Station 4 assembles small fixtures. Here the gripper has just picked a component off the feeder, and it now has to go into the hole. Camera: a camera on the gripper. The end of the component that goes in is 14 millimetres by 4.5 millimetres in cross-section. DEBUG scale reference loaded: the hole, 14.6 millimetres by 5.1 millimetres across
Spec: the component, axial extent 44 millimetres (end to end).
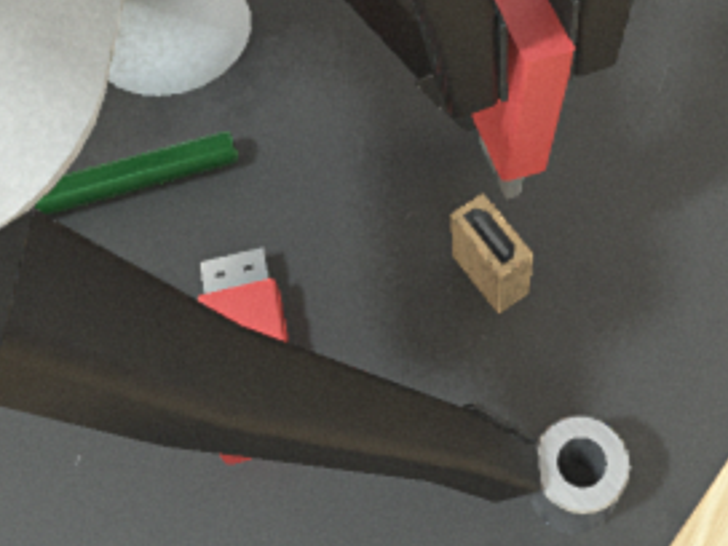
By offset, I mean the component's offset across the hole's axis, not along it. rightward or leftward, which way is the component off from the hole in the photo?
rightward
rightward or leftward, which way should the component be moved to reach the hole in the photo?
leftward
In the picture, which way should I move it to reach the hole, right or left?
left
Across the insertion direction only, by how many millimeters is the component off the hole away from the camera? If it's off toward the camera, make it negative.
+3 mm
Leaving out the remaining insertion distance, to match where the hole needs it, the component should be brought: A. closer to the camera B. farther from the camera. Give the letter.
A
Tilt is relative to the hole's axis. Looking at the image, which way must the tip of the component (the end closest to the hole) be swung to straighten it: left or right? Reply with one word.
right
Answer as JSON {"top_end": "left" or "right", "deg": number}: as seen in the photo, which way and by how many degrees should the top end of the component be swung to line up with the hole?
{"top_end": "left", "deg": 4}
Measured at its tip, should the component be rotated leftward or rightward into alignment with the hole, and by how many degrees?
Rightward, 4°
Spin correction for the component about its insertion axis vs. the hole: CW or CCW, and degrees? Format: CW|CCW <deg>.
CCW 15
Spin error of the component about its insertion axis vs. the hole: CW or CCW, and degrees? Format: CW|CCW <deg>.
CW 15
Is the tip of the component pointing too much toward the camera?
Yes
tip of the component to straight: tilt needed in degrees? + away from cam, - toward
+4°
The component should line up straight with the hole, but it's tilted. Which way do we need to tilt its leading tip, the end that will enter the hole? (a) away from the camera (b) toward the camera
a
